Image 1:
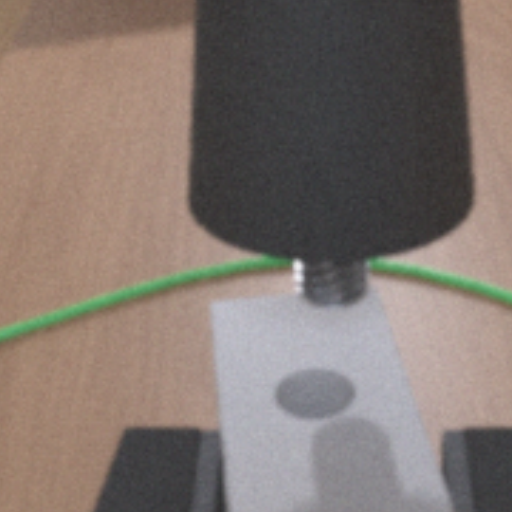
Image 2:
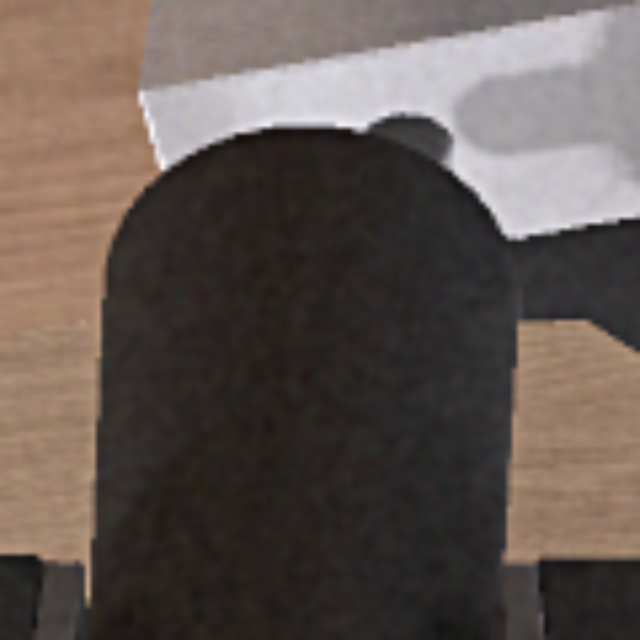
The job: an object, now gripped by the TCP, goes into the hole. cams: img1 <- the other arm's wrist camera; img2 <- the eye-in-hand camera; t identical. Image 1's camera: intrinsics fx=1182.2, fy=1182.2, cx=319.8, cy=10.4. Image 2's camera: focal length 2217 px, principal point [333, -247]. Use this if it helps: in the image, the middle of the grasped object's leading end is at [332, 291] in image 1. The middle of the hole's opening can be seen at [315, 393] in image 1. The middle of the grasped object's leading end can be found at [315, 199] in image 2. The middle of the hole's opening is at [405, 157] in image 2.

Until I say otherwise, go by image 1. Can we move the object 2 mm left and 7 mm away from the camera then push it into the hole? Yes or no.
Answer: No. That move goes the wrong way. Shift the object 2 mm left and 7 mm toward the camera. Then guide it straight in.
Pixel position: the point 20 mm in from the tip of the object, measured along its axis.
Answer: [329, 118]
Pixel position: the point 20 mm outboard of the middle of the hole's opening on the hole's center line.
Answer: [309, 221]
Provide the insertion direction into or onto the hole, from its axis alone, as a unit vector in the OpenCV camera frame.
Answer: [0.03, 0.95, 0.32]
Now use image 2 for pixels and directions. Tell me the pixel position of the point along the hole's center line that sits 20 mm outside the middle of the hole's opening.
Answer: [412, 322]
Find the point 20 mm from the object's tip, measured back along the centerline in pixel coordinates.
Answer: [306, 375]
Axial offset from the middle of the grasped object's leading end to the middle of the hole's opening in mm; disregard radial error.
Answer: 8 mm
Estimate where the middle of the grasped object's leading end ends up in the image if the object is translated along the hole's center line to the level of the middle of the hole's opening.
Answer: [316, 140]
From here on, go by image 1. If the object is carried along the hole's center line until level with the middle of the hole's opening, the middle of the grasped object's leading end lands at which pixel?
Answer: [334, 352]
